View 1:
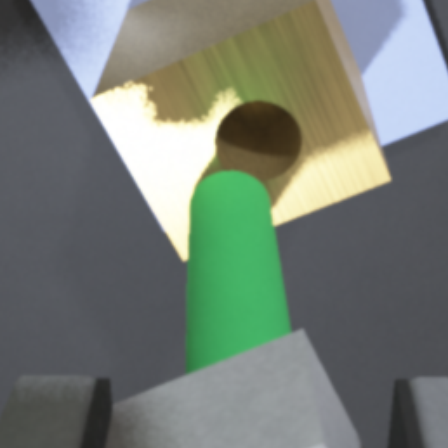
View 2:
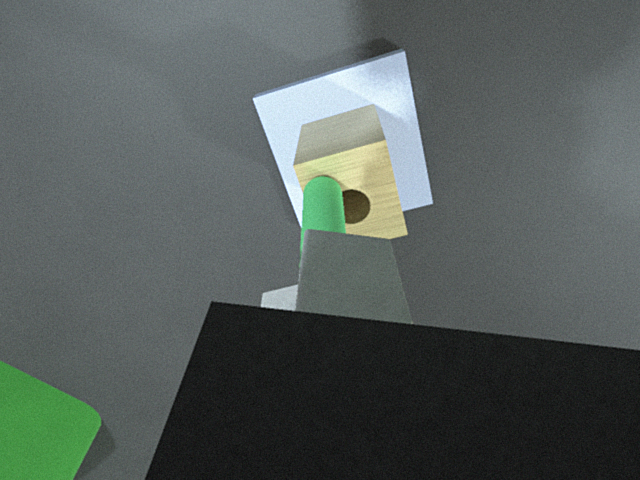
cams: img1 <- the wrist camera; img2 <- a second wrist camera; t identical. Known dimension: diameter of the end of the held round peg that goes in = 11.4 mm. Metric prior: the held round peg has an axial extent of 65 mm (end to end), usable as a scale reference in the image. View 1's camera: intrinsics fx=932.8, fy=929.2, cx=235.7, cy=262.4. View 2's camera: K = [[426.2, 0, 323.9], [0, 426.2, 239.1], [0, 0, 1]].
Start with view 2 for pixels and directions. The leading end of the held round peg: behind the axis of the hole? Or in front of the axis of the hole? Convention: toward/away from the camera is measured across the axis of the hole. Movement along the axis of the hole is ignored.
In front

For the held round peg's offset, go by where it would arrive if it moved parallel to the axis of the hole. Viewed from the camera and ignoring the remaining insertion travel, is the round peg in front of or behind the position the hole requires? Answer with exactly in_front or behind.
in_front

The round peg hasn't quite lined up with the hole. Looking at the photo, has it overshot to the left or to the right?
It has overshot to the left.

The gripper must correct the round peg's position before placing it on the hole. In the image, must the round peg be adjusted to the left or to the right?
To the right

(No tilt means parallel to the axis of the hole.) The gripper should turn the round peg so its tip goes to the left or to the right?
So the tip goes to the right.

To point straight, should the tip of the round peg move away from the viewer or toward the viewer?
away
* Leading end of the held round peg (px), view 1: (229, 208)
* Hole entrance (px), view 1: (257, 142)
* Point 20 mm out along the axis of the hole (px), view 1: (258, 213)
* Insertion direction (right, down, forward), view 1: [0.02, -0.52, 0.85]
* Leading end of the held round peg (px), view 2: (322, 194)
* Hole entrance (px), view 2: (351, 207)
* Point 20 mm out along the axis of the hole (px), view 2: (353, 242)
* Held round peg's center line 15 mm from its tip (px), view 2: (323, 221)
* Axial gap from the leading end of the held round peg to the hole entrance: 1.7 mm
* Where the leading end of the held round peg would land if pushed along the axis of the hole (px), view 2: (322, 191)
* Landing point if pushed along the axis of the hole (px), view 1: (229, 202)

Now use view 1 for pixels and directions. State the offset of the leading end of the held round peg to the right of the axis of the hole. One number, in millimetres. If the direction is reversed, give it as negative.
-3.6
